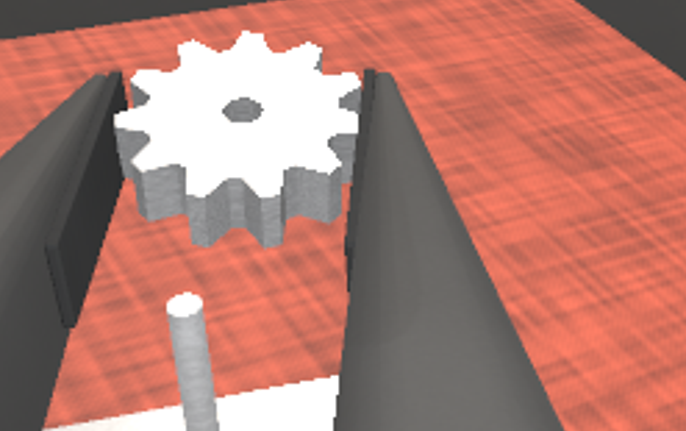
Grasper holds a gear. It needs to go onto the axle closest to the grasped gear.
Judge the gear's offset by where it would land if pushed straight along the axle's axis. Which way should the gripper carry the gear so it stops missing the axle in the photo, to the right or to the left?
It should carry it to the left.
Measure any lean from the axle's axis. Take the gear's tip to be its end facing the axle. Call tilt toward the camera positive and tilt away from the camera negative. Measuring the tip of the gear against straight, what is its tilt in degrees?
-10.3°
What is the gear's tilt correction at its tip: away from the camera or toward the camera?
The tip needs 10.3° toward the camera.
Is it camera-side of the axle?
Yes.
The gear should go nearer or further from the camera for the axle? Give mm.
Further, 4 mm.
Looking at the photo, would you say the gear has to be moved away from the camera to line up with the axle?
Yes
